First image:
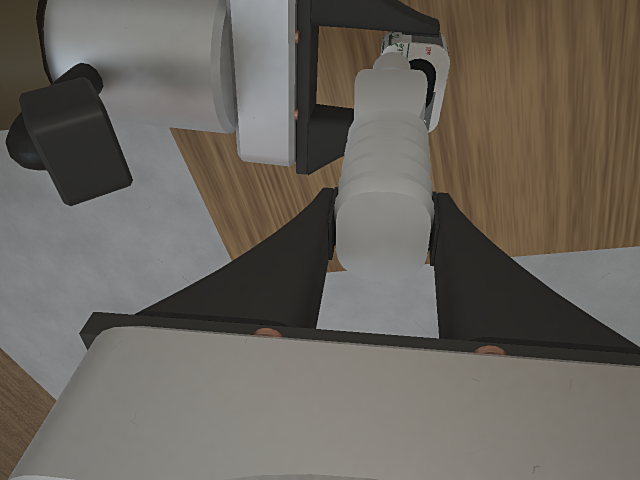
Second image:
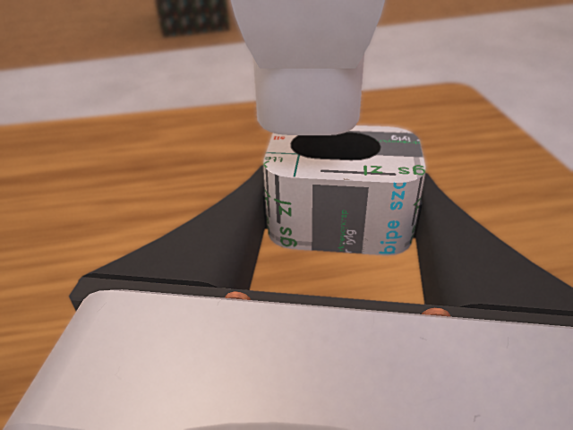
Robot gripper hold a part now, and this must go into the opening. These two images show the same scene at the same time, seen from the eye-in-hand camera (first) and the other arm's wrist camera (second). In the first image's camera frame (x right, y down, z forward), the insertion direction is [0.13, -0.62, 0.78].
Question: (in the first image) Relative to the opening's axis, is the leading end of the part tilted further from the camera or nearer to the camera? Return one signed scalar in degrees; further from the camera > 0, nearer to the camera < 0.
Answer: 0.0
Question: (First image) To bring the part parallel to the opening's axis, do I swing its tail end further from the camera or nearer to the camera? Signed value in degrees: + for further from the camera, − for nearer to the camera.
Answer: 0.0
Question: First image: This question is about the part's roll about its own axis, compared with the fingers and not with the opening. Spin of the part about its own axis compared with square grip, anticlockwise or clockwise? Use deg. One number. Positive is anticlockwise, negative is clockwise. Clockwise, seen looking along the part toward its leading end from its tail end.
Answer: 0.0
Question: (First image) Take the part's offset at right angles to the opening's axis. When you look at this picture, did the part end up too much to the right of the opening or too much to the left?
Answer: left
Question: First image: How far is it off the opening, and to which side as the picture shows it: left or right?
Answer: 10.0 mm to the left
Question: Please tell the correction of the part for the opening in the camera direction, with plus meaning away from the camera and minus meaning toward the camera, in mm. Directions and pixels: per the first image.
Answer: +7.5 mm
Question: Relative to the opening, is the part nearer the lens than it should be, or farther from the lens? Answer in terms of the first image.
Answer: Nearer
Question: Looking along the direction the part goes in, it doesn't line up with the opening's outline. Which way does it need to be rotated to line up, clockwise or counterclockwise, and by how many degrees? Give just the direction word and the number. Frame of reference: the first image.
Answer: clockwise 4.0
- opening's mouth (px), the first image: [416, 86]
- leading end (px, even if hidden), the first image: [390, 80]
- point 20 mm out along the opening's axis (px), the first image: [417, 106]
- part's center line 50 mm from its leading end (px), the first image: [387, 139]
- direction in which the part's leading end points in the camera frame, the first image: [0.13, -0.62, 0.78]
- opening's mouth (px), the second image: [335, 145]
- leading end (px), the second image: [307, 120]
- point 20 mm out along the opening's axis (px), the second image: [338, 67]
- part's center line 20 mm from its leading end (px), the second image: [308, 26]
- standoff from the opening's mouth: 0.0117 m
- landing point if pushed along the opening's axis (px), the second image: [307, 166]
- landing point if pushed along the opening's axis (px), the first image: [391, 69]
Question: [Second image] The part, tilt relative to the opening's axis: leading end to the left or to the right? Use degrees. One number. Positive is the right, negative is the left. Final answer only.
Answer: 0.0
